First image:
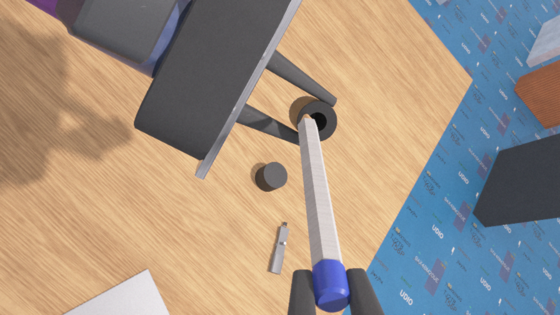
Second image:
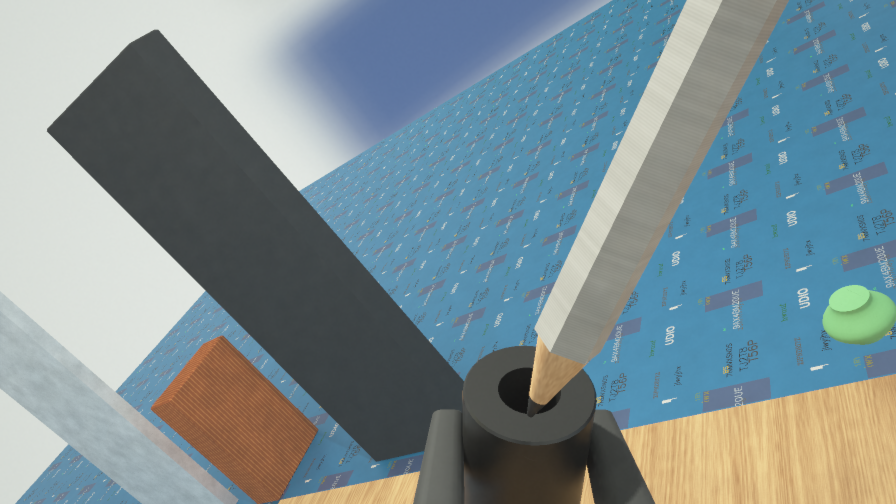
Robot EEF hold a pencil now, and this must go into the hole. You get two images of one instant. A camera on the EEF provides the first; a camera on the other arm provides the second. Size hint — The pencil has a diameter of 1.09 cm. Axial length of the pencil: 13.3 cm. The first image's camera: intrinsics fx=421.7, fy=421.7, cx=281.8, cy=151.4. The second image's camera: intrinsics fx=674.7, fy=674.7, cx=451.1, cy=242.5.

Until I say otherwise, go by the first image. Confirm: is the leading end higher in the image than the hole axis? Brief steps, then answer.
Leading end at (305, 113), hole at (317, 121)
Gap along the axis ≈ 3.9 mm
Pushed straight in, it lands at (304, 112)
Its miss has a component of 9.4 px toward the top of the picture
Scale that way ≈ 1.71 px/mm
Offset = 9.4 / 1.71 = 5.5 mm
Final answer: yes
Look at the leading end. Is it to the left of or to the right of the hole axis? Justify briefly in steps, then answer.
Leading end at (305, 113), hole at (317, 121)
Gap along the axis ≈ 3.9 mm
Pushed straight in, it lands at (304, 112)
Its miss has a component of 12.8 px to the left
Scale that way ≈ 1.7 px/mm
Offset = 12.8 / 1.7 = 7.5 mm
Final answer: left
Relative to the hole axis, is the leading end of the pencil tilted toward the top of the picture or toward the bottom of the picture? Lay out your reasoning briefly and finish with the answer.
Leading end at (305, 113)
50 mm back along its center line: (312, 158)
If it were straight, that would be at (322, 126)
The difference has a component of 32.8 px toward the bottom of the picture
At about 2.13 px/mm, that's 32.8 / 2.13 = 15.4 mm
Its rear end leans asin(15.4 / 50) = 18° that way, so its leading end points toward the top of the picture
Final answer: up
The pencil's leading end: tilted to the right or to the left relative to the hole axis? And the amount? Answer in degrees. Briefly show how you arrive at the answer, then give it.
Leading end at (305, 113)
50 mm back along its center line: (312, 158)
If it were straight, that would be at (322, 126)
The difference has a component of 9.0 px to the left
At about 2.14 px/mm, that's 9.0 / 2.14 = 4.2 mm
Its rear end leans asin(4.2 / 50) = 5° that way, so its leading end points to the right
Final answer: 5° right
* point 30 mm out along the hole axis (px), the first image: (327, 130)
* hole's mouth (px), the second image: (529, 390)
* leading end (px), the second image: (529, 414)
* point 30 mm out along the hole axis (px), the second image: (540, 254)
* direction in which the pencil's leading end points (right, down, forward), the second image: [-0.30, 0.83, 0.47]
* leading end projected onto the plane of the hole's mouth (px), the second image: (528, 430)
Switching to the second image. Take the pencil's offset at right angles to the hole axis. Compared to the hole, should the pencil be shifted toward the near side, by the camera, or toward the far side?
Toward the far side, 9.3 mm.
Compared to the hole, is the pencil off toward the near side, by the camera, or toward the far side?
Toward the near side, 9.3 mm.
